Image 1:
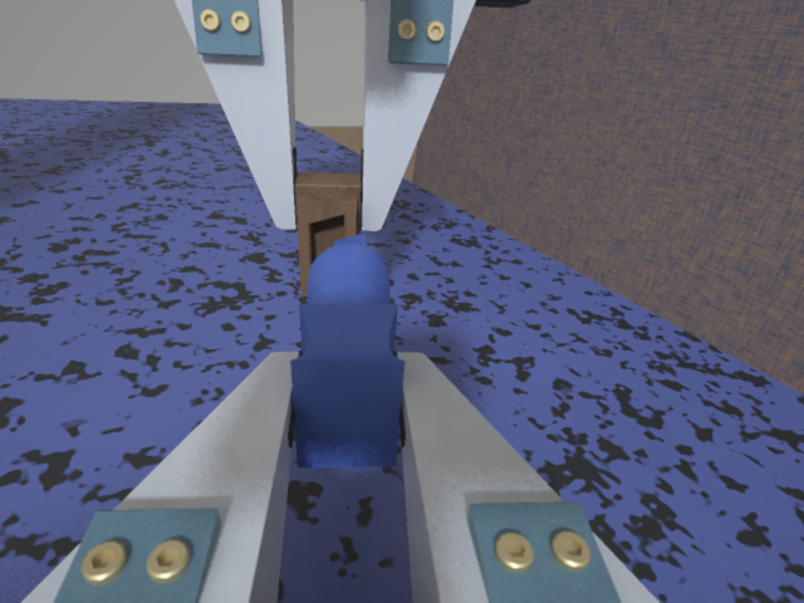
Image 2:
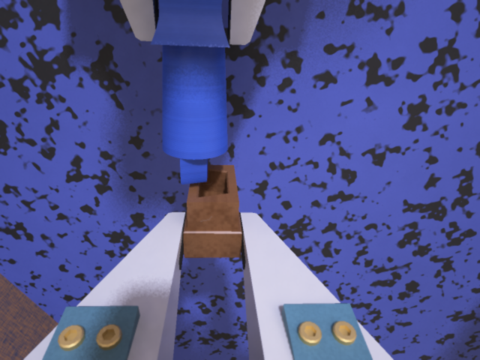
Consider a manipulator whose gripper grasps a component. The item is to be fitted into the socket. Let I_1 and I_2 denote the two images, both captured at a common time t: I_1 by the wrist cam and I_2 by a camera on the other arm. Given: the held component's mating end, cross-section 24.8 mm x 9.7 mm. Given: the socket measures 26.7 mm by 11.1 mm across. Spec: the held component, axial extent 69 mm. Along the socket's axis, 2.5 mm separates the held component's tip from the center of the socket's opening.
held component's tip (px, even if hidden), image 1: [349, 265]
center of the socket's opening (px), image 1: [327, 252]
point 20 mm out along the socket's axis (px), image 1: [324, 284]
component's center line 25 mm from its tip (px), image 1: [348, 307]
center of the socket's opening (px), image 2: [213, 181]
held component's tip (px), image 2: [195, 172]
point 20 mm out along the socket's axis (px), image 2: [214, 133]
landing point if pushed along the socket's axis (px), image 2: [195, 177]
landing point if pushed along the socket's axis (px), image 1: [349, 261]

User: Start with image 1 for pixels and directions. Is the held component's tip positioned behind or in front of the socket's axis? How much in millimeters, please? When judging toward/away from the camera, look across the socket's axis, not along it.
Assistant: 2.8 mm behind

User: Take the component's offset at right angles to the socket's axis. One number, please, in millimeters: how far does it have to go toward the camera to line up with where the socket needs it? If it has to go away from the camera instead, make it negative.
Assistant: +2.8 mm

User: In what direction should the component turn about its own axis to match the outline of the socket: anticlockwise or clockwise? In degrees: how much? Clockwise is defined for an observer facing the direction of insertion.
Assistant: 0.2 deg anticlockwise

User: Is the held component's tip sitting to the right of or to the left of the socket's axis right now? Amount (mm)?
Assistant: 7.4 mm right

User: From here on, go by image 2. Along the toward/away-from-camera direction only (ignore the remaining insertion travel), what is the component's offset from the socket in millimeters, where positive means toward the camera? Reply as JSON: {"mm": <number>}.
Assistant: {"mm": -3.4}

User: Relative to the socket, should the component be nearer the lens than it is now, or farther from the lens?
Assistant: Nearer
